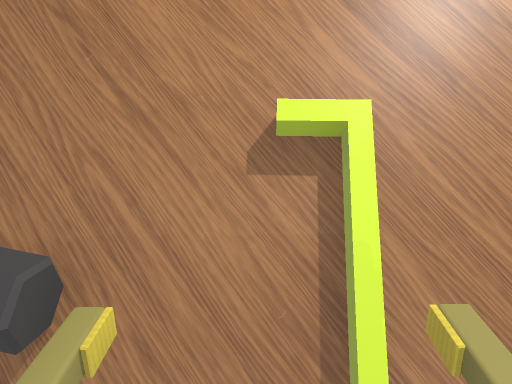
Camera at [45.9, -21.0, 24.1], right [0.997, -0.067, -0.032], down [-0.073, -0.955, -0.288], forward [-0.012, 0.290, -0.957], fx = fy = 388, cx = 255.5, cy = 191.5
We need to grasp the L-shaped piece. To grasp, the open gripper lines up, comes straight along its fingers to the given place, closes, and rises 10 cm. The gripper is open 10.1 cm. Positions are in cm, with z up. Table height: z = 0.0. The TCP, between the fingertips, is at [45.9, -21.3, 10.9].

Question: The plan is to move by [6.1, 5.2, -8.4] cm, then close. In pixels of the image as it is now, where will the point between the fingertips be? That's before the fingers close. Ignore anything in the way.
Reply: [368, 212]

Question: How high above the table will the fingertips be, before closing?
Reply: 2.4 cm

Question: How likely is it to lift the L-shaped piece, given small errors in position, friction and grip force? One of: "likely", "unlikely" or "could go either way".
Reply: could go either way

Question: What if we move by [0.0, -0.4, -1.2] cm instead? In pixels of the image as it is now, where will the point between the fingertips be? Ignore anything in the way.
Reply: [270, 329]

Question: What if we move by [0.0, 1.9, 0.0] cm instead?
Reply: [264, 259]

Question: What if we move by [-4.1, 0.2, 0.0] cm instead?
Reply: [143, 322]

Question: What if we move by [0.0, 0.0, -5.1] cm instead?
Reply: [269, 314]

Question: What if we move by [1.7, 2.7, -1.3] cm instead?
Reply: [310, 240]

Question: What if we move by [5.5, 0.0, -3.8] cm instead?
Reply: [400, 307]

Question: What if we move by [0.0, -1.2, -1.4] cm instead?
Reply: [271, 354]
